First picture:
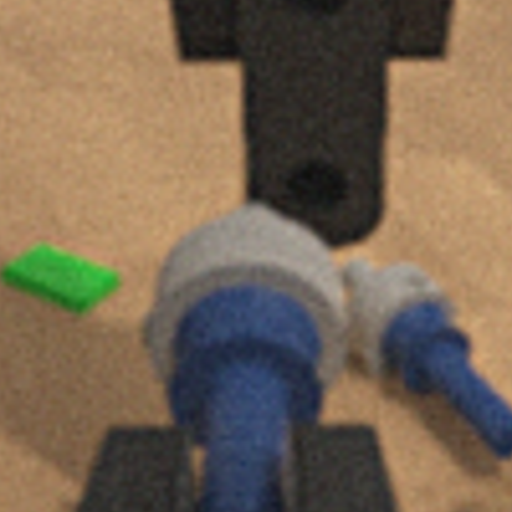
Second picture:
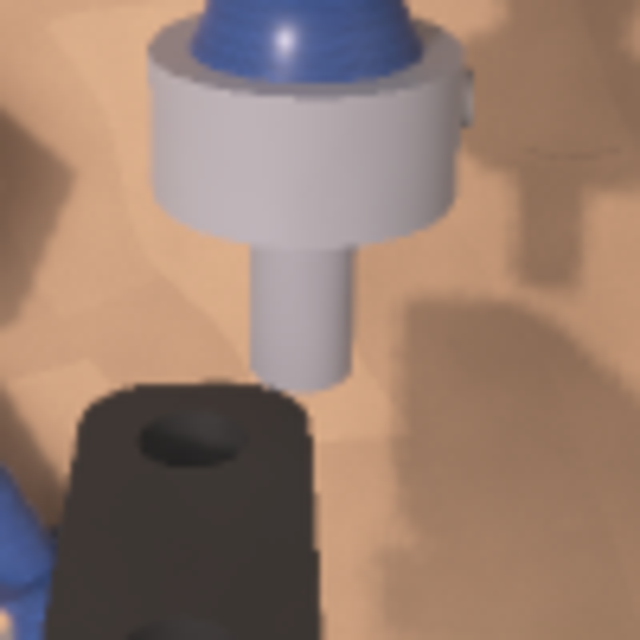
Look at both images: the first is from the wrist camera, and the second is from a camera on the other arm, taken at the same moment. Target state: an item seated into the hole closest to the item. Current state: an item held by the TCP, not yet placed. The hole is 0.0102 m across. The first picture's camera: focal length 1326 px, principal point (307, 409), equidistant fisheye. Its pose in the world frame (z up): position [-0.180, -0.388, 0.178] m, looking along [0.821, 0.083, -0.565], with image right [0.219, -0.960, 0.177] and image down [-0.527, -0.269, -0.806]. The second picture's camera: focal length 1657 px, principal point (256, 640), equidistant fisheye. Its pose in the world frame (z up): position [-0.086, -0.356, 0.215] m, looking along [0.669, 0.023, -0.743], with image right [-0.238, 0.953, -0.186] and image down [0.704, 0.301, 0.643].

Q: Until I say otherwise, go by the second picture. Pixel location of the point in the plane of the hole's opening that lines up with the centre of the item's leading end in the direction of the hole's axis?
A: (300, 417)
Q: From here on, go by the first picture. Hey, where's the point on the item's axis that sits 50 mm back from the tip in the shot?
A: (244, 436)
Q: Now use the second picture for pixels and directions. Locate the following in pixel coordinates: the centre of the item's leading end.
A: (301, 368)
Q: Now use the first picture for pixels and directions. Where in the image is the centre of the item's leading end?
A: (250, 230)
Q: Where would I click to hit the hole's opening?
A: (315, 189)
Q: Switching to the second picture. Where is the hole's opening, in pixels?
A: (192, 439)
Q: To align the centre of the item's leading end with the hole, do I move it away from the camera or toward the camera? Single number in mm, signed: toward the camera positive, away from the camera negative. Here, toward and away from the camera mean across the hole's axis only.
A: 4.0
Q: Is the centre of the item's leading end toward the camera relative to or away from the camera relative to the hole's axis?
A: Away
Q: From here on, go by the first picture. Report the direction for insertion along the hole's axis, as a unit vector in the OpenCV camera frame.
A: [-0.02, -0.62, 0.78]
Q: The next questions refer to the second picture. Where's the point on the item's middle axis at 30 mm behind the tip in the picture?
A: (306, 59)
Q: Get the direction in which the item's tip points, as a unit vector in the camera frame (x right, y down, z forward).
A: [0.00, 0.78, 0.62]
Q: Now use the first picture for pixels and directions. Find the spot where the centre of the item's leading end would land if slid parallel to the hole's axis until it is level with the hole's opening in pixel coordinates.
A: (251, 213)
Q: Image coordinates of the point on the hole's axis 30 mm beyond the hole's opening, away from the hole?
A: (321, 297)
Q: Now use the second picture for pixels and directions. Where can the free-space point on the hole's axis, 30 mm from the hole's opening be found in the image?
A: (185, 131)
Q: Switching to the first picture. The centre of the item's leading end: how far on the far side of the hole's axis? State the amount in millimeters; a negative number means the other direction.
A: 4.1
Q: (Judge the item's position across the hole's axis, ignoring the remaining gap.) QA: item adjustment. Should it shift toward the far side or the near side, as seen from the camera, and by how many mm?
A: Near side, 4.1 mm
